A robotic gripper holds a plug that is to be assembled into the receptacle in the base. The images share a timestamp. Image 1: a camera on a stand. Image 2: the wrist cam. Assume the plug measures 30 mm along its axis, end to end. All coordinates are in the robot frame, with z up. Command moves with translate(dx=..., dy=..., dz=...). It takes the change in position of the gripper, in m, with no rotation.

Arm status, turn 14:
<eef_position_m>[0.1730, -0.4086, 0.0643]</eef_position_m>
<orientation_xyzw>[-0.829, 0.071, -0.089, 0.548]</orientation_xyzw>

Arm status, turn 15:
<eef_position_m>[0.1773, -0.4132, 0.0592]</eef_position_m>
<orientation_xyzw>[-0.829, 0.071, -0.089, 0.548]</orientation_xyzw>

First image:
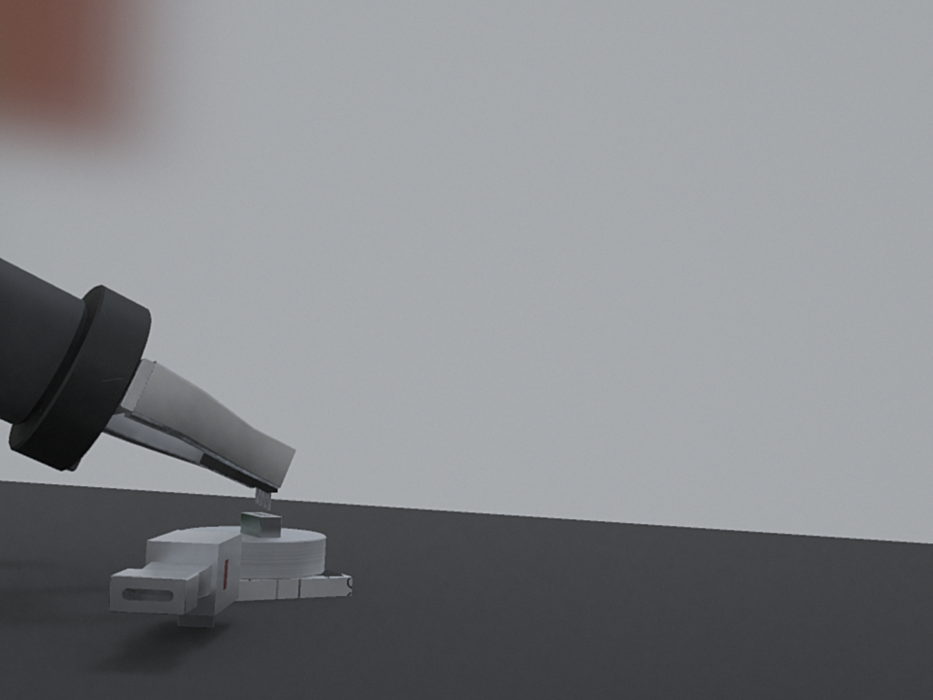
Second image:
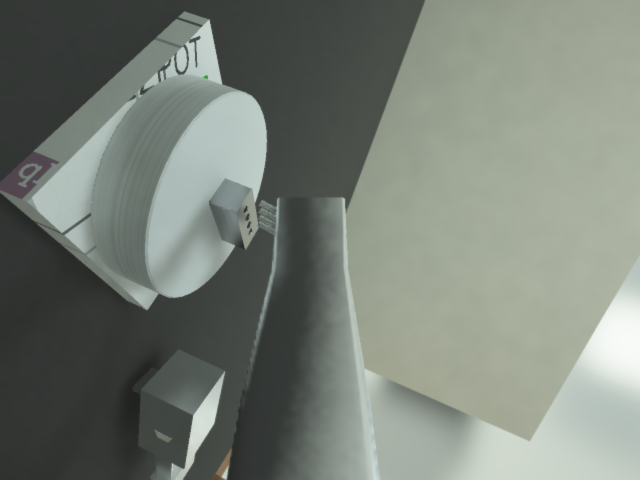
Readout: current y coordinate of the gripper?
-0.4132
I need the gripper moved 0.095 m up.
translate(dx=0.0000, dy=0.0000, dz=0.0950)
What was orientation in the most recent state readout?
[-0.829, 0.071, -0.089, 0.548]
